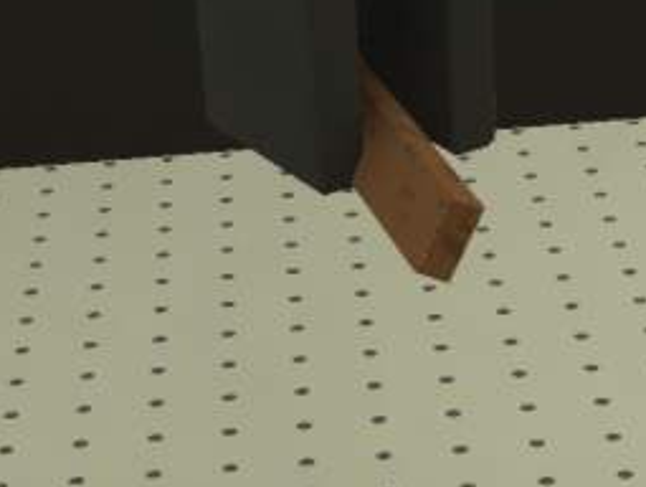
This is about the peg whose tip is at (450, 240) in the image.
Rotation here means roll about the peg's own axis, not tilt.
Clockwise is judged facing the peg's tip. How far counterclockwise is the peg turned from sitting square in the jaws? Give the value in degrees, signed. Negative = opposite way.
-28
